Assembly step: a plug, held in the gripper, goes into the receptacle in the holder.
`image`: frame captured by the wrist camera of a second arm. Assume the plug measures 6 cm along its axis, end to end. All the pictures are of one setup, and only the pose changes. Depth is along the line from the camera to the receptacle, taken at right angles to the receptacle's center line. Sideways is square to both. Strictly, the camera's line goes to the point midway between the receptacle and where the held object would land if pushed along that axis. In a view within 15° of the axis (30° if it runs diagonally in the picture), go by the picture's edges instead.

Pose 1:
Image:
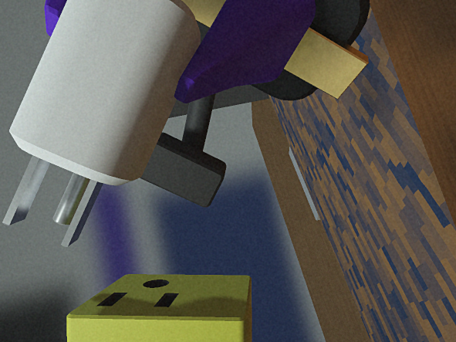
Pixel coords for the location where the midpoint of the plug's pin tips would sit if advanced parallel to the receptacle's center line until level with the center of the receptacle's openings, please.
[52, 290]

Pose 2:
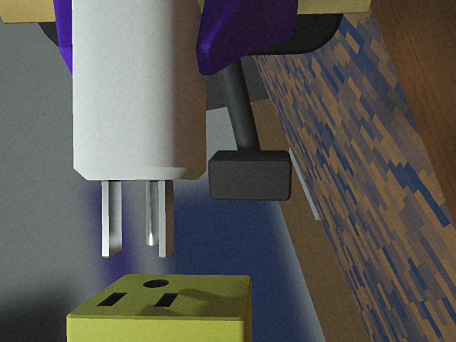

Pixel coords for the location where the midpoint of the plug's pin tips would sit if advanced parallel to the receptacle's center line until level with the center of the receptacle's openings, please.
[148, 291]

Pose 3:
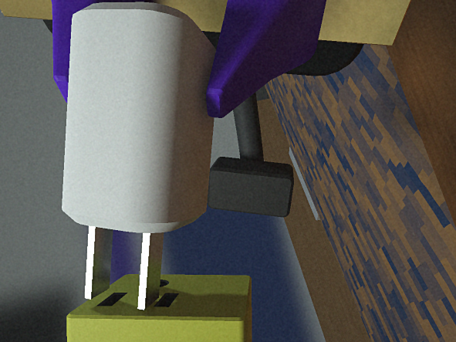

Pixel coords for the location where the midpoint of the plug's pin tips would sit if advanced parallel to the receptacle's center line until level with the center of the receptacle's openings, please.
[135, 295]

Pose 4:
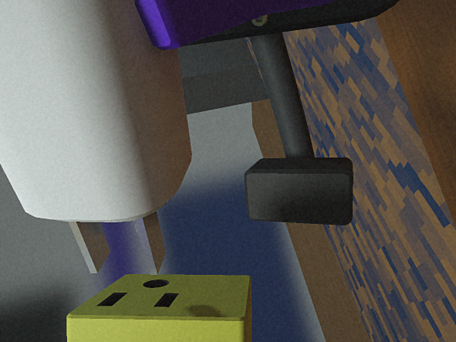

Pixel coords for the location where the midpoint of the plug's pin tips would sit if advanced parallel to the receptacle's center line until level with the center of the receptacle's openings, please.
[138, 299]

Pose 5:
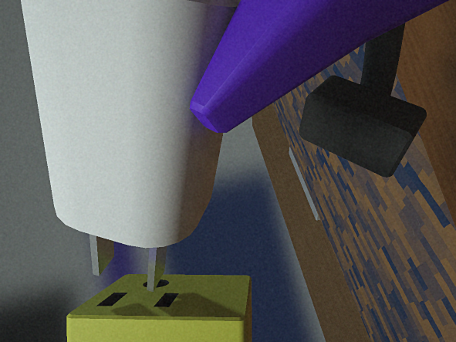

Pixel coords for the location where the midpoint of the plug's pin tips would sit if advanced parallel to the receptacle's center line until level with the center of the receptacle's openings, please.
[140, 291]

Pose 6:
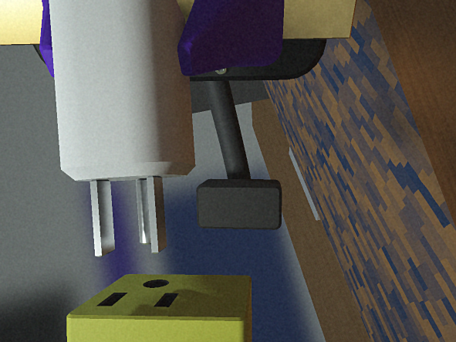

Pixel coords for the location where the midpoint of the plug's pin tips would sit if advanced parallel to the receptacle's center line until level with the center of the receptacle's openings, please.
[141, 291]

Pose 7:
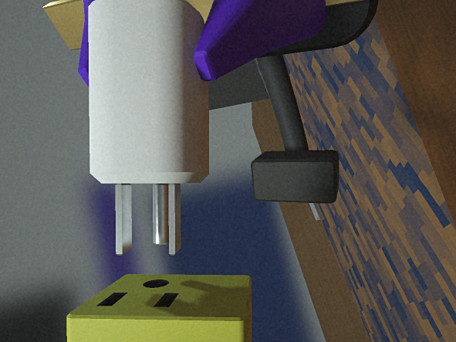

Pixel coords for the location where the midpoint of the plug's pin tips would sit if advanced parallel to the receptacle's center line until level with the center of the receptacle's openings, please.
[156, 283]

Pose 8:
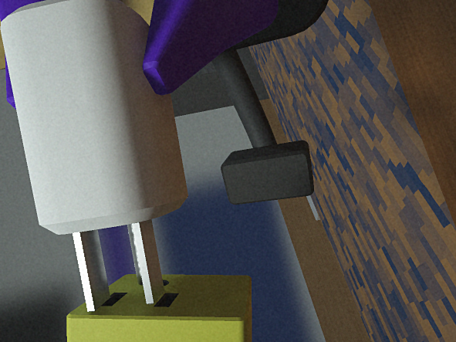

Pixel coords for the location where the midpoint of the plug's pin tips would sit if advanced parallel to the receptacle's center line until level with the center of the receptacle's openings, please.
[138, 299]
